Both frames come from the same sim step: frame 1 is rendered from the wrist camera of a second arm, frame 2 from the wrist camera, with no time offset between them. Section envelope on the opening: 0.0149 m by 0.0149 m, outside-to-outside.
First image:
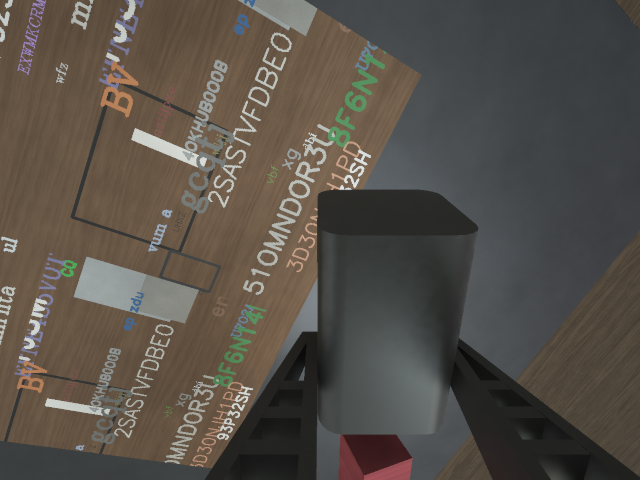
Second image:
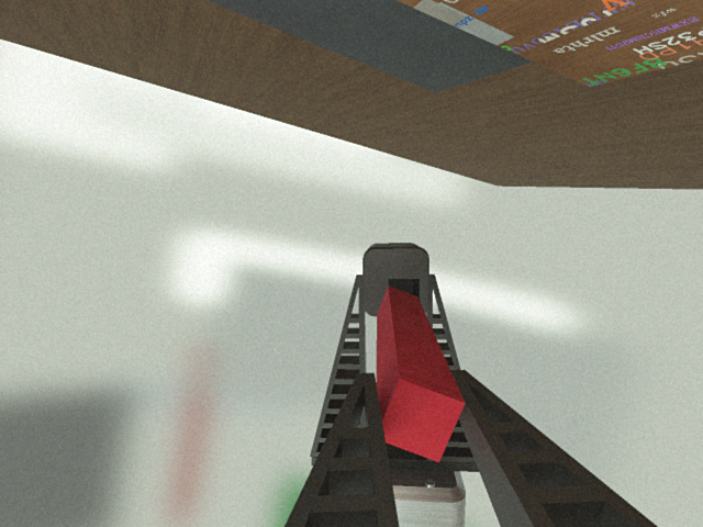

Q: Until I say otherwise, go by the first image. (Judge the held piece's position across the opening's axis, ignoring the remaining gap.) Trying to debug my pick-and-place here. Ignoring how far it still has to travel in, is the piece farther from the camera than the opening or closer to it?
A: Closer
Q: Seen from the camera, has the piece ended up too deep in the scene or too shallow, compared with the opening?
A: Too shallow
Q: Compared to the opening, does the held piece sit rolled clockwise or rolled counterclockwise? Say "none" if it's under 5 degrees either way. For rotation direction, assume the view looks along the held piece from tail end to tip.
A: clockwise
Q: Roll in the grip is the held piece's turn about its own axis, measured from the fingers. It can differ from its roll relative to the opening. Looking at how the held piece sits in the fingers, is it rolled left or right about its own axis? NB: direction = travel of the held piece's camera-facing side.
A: right
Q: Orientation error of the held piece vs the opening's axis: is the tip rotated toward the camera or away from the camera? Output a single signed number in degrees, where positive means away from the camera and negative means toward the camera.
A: 3
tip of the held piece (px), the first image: (375, 444)
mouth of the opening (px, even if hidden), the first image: (363, 400)
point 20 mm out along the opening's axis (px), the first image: (360, 451)
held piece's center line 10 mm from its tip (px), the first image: (372, 470)
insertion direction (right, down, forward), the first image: [0.00, -0.93, -0.38]
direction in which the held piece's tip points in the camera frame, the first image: [0.02, -0.94, -0.33]
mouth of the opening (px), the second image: (403, 294)
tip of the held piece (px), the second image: (397, 306)
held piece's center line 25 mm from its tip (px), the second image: (400, 321)
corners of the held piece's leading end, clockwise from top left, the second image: (387, 285), (418, 296), (406, 325), (376, 314)
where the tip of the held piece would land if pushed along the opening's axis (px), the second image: (396, 300)
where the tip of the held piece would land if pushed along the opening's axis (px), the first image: (377, 410)
